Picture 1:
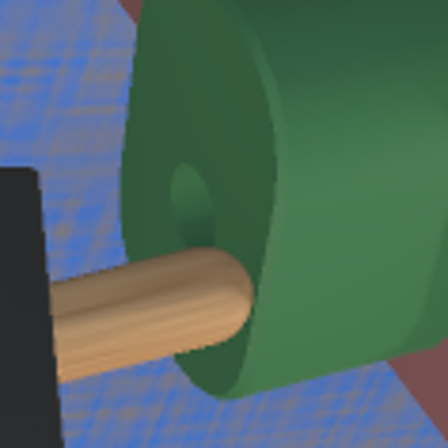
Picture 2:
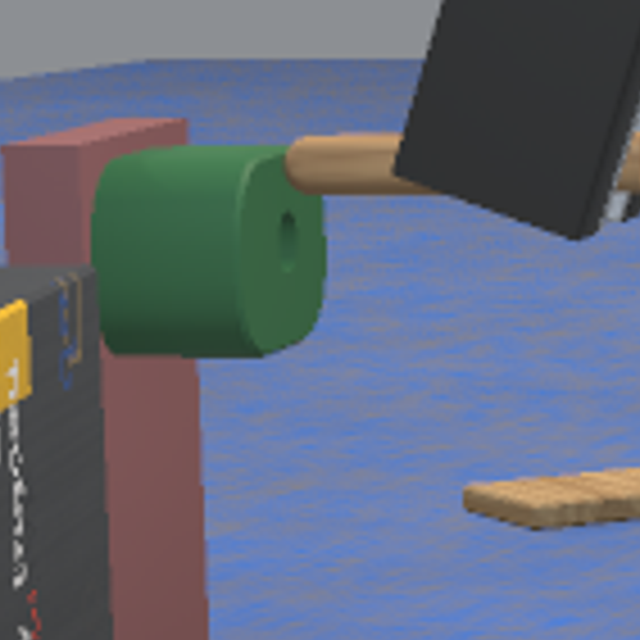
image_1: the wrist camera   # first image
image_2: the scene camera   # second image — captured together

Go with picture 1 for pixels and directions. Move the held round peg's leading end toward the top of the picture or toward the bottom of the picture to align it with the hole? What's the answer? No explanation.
up
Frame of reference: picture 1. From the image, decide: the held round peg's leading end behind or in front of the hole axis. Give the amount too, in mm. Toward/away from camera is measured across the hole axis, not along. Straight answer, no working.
6.3 mm in front
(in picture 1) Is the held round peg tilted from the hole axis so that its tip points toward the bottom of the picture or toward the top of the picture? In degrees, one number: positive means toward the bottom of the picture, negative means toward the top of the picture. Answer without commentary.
0
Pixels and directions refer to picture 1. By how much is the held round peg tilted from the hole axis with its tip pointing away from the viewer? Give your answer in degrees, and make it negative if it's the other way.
0
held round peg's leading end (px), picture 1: (246, 285)
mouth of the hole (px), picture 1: (192, 211)
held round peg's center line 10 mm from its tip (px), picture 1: (112, 318)
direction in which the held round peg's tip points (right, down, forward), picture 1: [0.94, -0.24, 0.23]
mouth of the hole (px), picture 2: (288, 242)
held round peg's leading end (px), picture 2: (285, 165)
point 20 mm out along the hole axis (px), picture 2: (460, 241)
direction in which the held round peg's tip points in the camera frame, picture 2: [-0.96, -0.01, 0.29]
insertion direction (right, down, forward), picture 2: [-0.96, -0.01, 0.29]
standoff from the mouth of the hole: 0.2 mm
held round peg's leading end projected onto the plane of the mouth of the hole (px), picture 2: (283, 165)
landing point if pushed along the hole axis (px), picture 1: (248, 284)
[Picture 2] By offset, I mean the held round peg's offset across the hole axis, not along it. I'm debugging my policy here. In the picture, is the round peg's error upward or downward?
Upward
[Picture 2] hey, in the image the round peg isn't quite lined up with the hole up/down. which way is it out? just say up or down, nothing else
up
